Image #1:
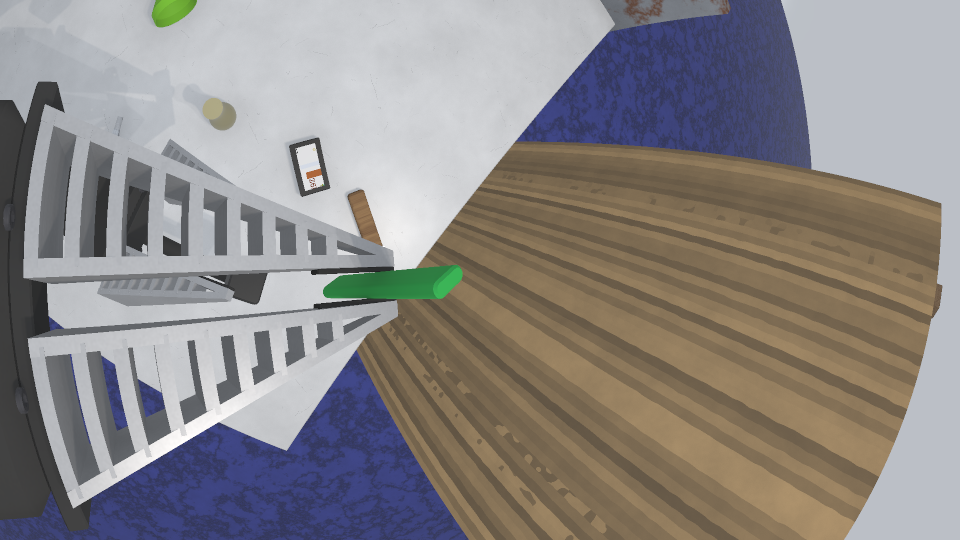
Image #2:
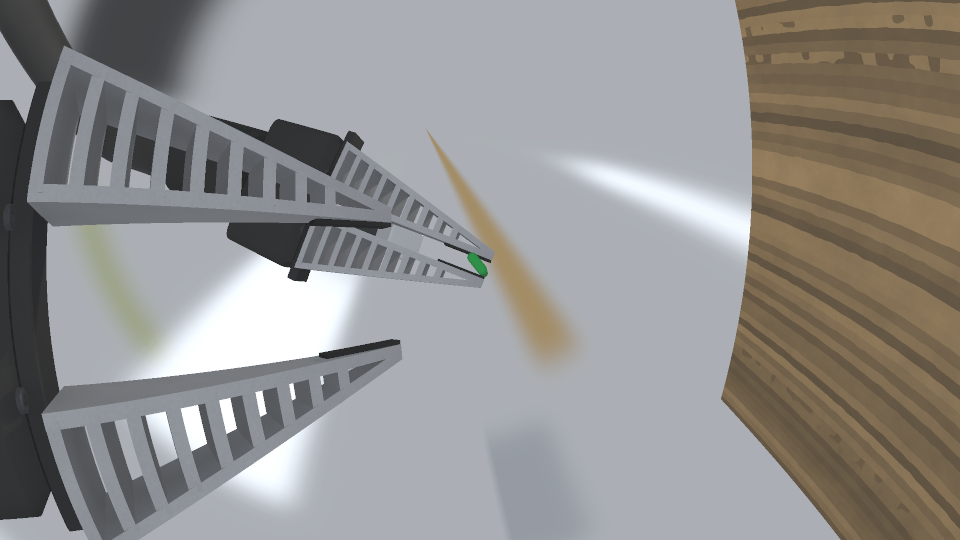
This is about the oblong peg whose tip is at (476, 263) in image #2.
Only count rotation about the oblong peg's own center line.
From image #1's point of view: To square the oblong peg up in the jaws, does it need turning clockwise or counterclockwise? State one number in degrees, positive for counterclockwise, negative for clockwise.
-30

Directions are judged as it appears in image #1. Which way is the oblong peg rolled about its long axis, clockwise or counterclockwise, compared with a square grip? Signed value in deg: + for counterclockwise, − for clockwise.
30

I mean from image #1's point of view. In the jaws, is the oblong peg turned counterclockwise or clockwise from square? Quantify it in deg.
30° counterclockwise

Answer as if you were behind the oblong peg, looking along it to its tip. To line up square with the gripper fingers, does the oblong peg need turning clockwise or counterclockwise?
clockwise

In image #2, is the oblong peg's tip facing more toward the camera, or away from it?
toward
